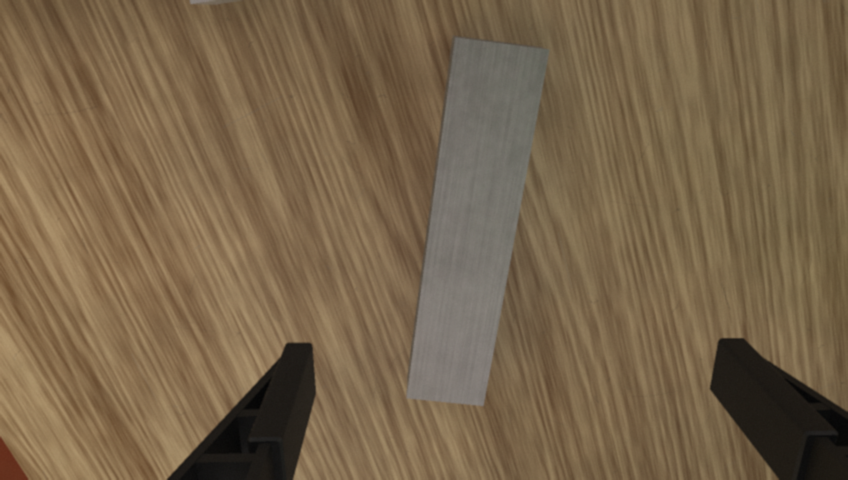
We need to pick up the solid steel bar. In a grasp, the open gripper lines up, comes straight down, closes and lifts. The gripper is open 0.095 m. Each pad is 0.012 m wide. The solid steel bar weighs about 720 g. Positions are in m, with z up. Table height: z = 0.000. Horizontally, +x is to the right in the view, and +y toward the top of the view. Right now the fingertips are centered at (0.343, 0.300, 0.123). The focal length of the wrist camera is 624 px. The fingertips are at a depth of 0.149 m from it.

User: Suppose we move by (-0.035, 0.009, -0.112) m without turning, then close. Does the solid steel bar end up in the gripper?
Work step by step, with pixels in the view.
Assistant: Open fingertips: (269, 199) and (506, 197)
Their height above the table: 0.011 m
Way in: a finger hits the solid steel bar at (523, 184).
Answer: No
